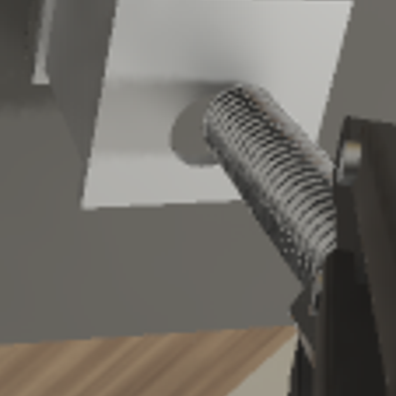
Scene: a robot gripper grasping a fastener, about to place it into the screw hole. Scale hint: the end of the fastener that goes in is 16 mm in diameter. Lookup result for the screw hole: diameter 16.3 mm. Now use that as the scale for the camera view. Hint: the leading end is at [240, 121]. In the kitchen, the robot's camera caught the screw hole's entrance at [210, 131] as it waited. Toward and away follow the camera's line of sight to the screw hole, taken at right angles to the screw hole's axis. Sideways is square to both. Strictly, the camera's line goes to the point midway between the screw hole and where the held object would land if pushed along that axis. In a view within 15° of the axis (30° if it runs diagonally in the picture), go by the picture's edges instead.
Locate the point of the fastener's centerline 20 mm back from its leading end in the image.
[274, 164]
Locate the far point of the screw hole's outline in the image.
[228, 159]
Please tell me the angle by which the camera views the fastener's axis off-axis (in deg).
29
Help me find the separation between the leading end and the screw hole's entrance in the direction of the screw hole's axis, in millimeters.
2
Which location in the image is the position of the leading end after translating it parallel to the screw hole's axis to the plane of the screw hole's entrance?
[237, 116]
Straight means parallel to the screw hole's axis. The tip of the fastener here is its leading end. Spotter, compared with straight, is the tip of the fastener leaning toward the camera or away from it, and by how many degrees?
Away from the camera, 10°
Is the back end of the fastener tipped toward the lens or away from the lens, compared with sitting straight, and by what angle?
Toward the lens, 10°
